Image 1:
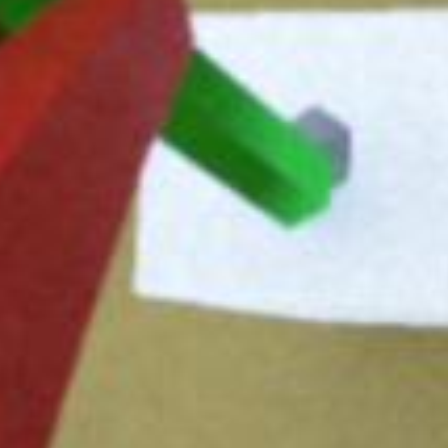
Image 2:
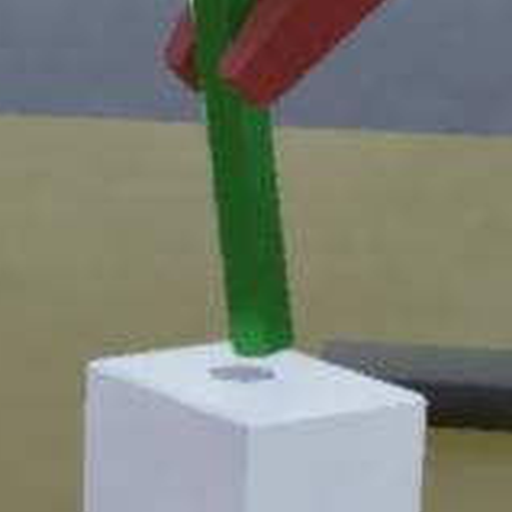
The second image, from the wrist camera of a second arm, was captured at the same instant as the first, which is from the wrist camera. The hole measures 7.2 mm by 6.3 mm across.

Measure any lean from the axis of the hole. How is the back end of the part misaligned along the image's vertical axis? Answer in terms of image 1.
Tilted up
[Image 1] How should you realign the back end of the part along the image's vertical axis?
Tilt it down
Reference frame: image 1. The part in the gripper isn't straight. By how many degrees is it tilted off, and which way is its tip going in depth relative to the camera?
2.4°, tip toward the camera
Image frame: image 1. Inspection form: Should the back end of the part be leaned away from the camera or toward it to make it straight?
The back end should be leaned 2.4° toward the camera.
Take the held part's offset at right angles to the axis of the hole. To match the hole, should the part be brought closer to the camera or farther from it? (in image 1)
Farther
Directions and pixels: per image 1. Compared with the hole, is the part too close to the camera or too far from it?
Too close
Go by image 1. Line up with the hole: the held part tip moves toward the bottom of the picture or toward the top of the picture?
Up
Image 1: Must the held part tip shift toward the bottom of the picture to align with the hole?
No
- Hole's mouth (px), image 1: (312, 153)
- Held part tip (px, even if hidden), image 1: (297, 184)
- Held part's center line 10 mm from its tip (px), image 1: (231, 135)
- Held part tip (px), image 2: (262, 347)
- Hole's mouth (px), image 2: (241, 373)
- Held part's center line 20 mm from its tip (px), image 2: (240, 152)
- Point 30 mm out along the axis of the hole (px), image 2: (254, 68)
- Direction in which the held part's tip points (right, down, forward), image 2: [0.17, 0.93, 0.34]
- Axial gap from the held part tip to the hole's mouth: 2.3 mm
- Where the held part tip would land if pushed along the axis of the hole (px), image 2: (261, 370)
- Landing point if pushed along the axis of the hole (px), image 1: (312, 189)
